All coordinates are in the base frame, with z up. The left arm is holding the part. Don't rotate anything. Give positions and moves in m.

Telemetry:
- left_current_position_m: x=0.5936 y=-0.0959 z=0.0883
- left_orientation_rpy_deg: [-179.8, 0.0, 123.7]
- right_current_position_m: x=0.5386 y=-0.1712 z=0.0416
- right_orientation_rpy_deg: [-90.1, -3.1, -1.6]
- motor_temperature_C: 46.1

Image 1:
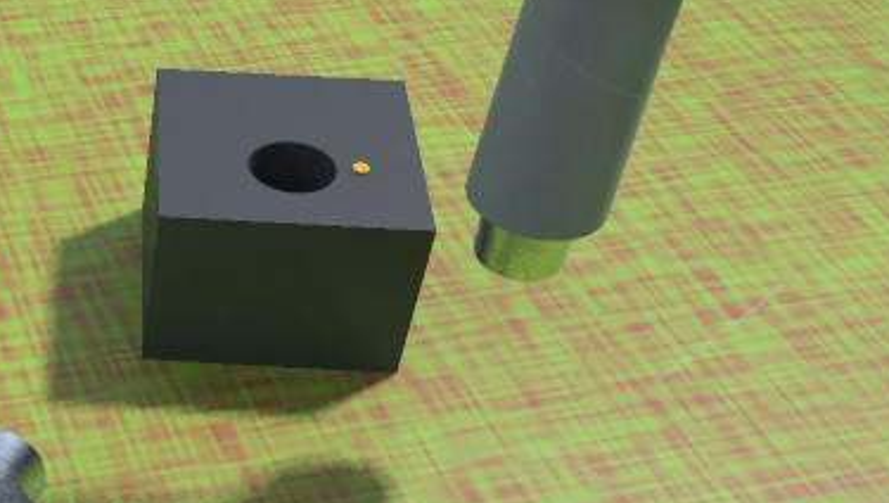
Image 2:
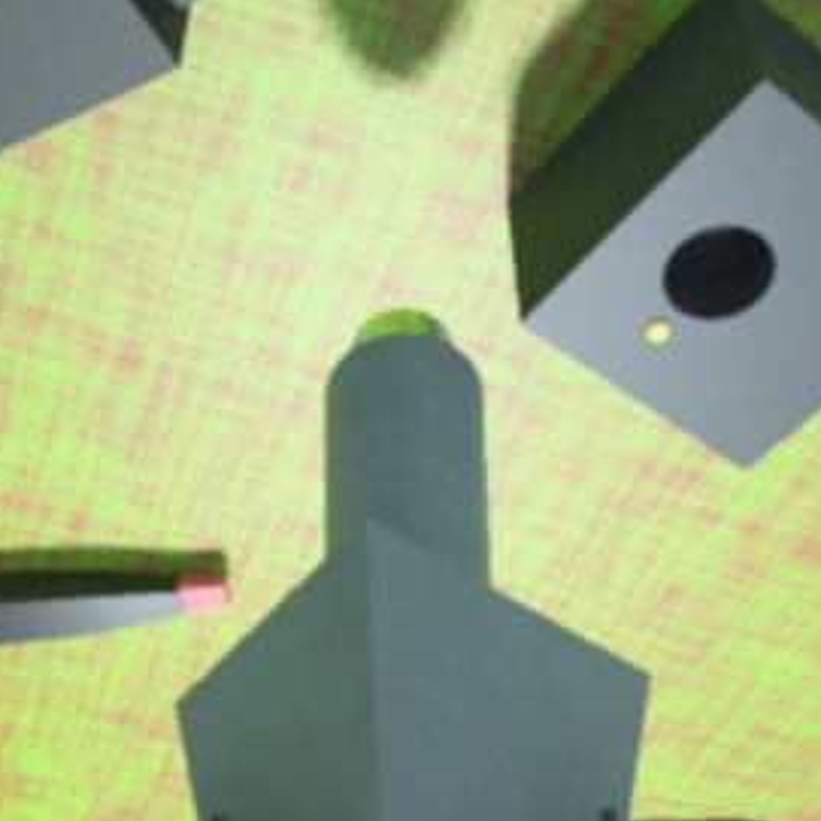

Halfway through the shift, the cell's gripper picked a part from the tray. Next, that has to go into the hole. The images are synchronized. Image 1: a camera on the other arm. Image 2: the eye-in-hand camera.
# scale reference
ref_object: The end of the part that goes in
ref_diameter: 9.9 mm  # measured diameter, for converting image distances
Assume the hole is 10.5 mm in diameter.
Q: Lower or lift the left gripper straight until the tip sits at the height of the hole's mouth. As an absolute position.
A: x=0.5936 y=-0.0959 z=0.0838
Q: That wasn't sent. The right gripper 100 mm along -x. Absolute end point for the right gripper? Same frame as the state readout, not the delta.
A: x=0.4386 y=-0.1712 z=0.0416
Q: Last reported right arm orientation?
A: [-90.1, -3.1, -1.6]
